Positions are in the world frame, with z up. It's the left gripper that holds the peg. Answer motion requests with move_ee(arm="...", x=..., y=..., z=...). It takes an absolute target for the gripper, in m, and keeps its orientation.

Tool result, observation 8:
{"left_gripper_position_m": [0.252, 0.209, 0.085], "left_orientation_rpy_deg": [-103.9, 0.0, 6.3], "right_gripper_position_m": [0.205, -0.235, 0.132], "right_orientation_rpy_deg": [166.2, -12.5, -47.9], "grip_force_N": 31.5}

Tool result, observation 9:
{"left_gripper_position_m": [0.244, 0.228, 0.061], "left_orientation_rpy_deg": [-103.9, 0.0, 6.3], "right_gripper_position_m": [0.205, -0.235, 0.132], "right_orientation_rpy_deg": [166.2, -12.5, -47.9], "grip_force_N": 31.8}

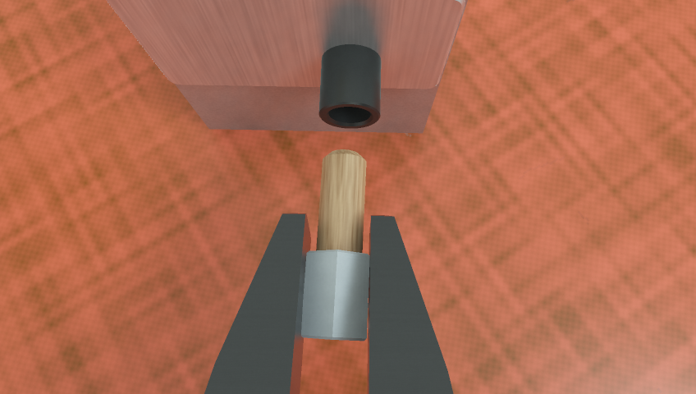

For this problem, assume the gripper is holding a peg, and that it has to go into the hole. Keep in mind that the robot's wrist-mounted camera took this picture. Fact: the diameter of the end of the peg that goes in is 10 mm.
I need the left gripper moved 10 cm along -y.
move_ee(arm="left", x=0.244, y=0.128, z=0.061)
